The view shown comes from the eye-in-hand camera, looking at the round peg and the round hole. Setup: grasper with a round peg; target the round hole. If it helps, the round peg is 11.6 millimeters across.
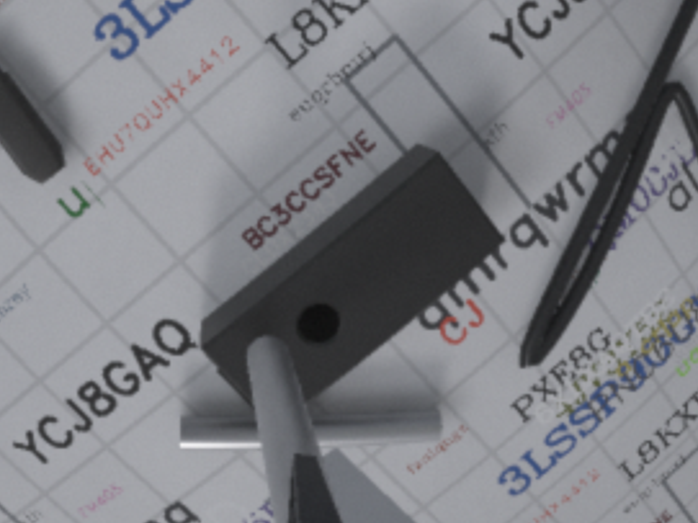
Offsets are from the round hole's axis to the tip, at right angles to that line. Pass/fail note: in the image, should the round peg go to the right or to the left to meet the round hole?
To the right
